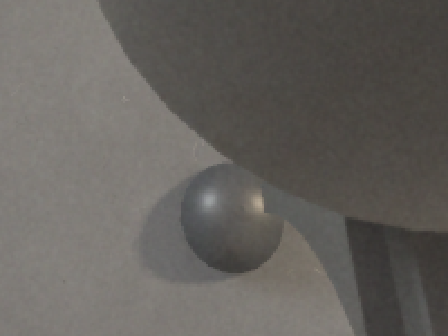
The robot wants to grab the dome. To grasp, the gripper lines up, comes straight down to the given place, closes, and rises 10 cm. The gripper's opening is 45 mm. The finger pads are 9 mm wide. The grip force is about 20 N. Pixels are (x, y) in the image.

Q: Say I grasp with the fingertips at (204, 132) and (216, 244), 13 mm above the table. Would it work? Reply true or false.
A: false
